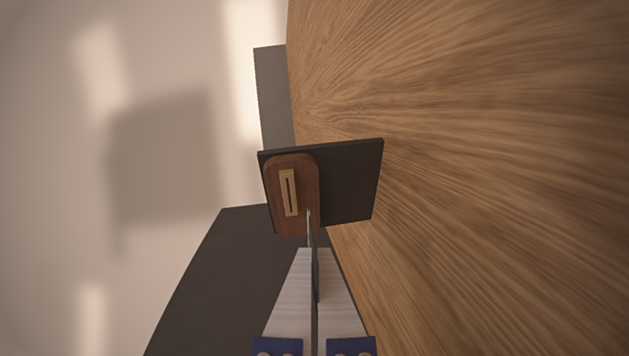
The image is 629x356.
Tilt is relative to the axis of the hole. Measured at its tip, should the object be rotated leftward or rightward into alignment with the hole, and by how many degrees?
Leftward, 1.8°
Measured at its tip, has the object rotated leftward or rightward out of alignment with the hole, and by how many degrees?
Rightward, 1.8°
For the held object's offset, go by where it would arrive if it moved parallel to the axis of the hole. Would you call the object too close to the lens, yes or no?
No
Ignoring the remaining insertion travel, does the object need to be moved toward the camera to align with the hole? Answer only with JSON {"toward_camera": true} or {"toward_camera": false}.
{"toward_camera": true}
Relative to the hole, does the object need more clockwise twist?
No.
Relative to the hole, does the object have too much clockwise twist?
Yes.
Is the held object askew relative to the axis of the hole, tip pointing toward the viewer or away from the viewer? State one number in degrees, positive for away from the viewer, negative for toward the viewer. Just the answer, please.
25.4
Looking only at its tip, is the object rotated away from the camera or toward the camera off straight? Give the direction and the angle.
Away from the camera, 25.4°
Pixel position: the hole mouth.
x=289, y=196
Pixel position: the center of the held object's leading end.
x=308, y=232
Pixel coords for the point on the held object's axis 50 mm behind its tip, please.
x=317, y=290
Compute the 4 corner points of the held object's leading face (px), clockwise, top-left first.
x=306, y=208, x=309, y=208, x=310, y=255, x=308, y=255
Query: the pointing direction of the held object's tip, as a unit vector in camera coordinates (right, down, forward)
[-0.09, -0.24, 0.97]
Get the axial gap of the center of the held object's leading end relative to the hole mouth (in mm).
28 mm
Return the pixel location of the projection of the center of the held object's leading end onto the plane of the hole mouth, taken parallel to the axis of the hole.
x=302, y=197
